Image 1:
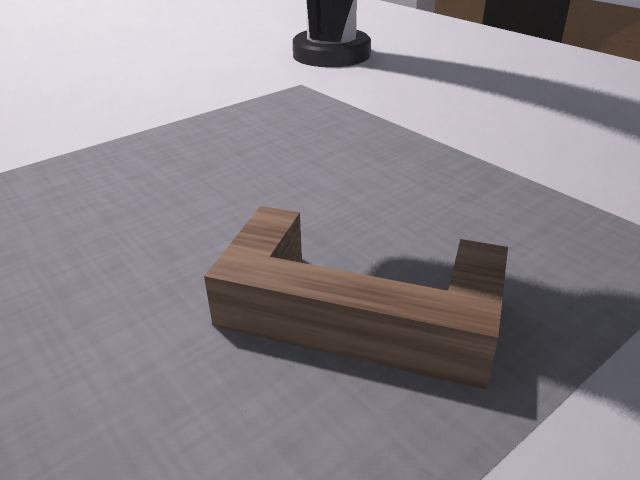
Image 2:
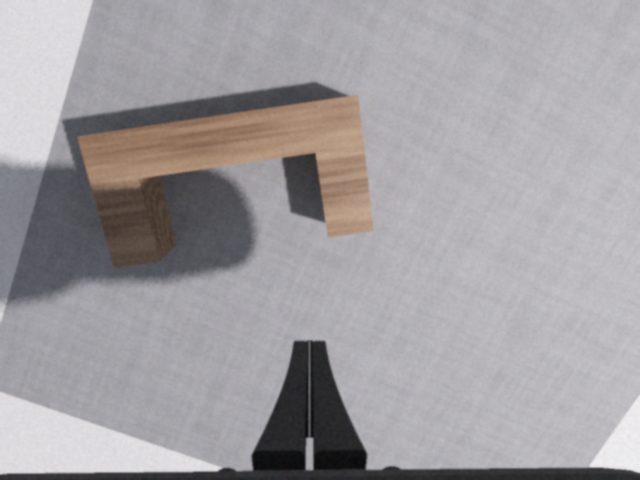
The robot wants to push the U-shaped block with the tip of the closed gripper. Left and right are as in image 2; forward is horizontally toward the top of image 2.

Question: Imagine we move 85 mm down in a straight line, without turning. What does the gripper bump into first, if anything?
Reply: Nothing
